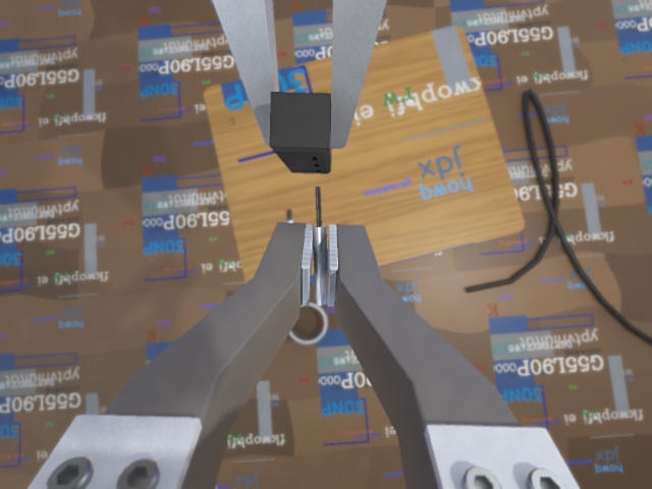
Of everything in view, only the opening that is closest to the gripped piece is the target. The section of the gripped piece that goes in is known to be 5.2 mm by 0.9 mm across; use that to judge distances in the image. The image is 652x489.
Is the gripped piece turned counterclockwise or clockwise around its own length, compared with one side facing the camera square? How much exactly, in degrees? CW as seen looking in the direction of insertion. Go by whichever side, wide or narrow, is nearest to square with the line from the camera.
Can't tell exactly from this view: probably between 7 degrees clockwise and 21 degrees counterclockwise. I'd look again from closer, or from another side.
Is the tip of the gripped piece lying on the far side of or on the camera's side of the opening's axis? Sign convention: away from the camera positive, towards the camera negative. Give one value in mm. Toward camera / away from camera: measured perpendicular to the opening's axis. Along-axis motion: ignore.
-1.2
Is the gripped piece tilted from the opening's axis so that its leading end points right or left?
Left
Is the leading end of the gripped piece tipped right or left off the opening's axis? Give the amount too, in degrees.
Left, 4 degrees
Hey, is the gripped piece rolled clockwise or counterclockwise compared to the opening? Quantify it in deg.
Hard to tell from this view: somewhere between 5 degrees clockwise and 24 degrees counterclockwise. A closer look or another angle would help.
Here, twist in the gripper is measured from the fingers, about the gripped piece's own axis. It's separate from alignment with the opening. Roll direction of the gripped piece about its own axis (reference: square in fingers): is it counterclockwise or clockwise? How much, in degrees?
Can't tell exactly from this view: somewhere between 3 degrees clockwise and 25 degrees counterclockwise. A closer look or another angle would help.
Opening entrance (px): (314, 158)
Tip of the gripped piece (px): (317, 186)
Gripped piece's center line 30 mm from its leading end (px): (321, 281)
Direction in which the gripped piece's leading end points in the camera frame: [-0.03, -0.99, -0.15]
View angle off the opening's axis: 79 degrees
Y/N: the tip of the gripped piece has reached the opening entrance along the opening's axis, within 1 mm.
No
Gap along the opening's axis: 8.6 mm
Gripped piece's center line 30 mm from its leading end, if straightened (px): (314, 283)
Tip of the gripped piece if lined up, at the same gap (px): (313, 186)
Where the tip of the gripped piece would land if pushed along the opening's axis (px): (318, 158)
